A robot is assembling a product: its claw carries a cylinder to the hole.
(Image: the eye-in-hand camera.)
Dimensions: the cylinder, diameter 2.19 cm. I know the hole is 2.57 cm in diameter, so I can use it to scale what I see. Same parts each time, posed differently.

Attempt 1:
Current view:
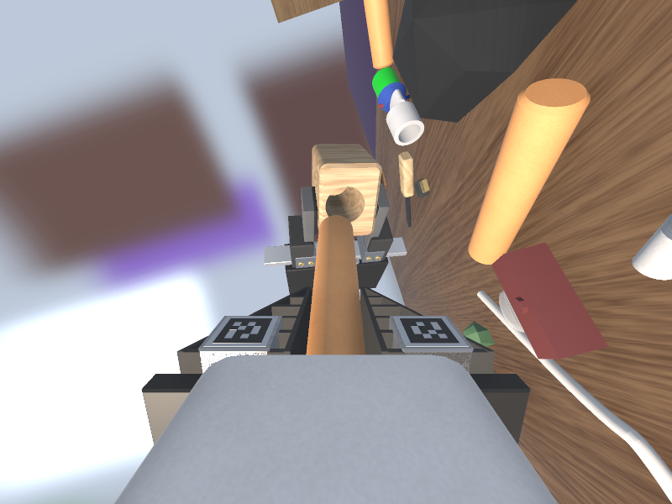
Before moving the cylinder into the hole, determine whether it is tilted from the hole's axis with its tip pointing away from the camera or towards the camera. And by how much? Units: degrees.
3.6 deg away
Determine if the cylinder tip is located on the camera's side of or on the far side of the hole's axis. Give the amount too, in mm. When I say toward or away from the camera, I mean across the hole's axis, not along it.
11 mm to the far side
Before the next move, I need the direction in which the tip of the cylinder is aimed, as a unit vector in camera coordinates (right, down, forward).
[0.00, -0.57, 0.82]
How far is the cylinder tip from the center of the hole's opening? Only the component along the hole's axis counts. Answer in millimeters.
4 mm

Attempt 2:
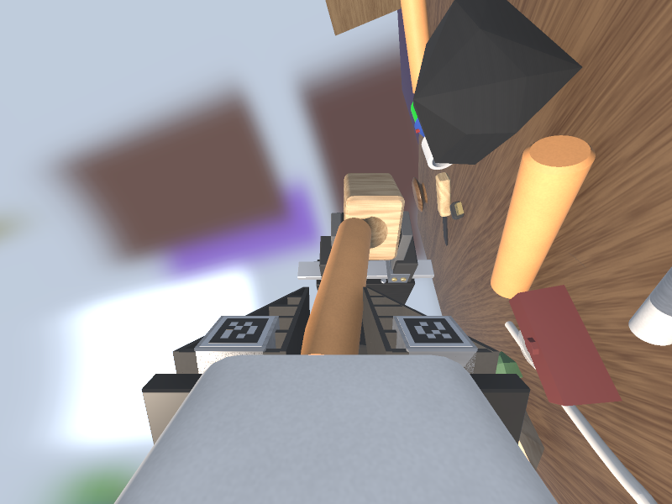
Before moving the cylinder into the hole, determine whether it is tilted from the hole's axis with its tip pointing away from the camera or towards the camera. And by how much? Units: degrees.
2.3 deg away
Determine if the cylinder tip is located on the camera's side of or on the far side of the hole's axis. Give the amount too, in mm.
8 mm to the camera's side
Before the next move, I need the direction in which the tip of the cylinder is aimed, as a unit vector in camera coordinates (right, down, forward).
[0.16, -0.54, 0.83]
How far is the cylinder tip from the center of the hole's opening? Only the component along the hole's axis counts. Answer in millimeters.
9 mm

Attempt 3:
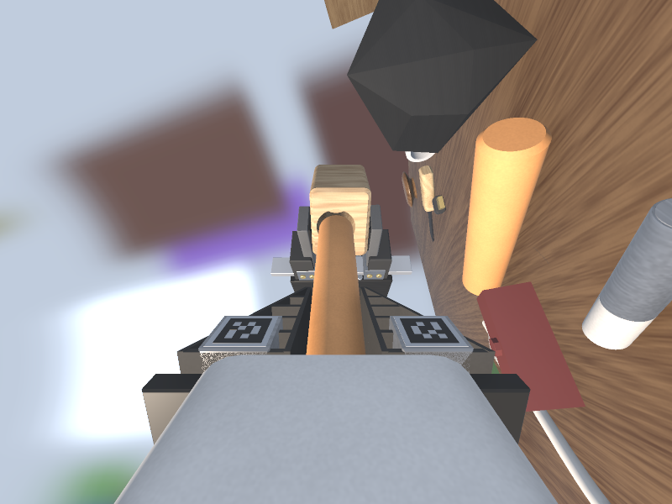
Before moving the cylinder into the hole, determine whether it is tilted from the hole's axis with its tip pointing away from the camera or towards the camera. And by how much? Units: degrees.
0.0 deg
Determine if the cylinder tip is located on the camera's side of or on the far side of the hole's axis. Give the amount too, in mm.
0 mm
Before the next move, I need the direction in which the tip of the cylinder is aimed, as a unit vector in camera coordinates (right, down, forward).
[0.00, -0.57, 0.82]
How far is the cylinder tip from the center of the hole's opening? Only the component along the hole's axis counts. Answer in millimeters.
2 mm

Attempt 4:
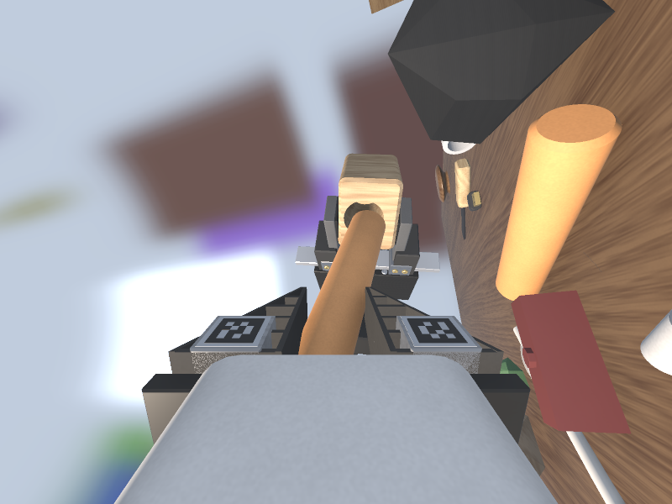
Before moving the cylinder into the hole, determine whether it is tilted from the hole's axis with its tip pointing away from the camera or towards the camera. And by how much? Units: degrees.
2.5 deg towards
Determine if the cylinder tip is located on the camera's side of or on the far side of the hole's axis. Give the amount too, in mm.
2 mm to the far side
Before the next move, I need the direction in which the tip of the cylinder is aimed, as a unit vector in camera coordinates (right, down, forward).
[0.27, -0.61, 0.75]
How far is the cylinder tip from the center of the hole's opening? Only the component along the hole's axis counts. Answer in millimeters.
3 mm

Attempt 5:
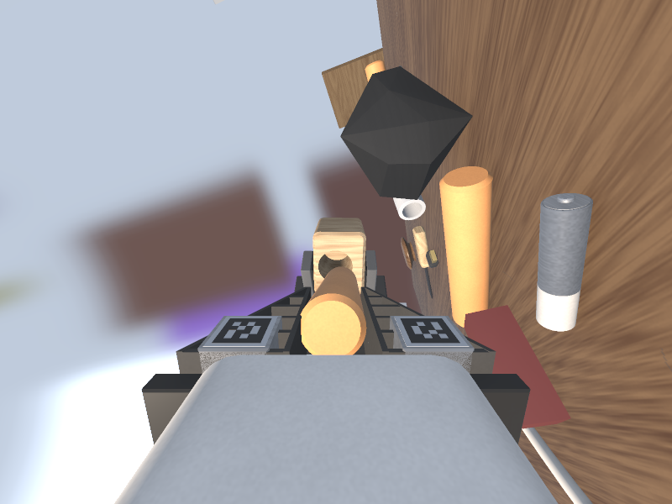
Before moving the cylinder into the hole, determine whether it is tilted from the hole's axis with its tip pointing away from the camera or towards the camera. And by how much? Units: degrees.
17.6 deg away
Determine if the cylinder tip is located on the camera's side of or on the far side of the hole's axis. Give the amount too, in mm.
5 mm to the far side
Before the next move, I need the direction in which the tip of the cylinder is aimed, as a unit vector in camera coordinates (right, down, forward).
[0.05, -0.03, 1.00]
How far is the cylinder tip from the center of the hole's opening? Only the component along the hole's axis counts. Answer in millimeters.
15 mm
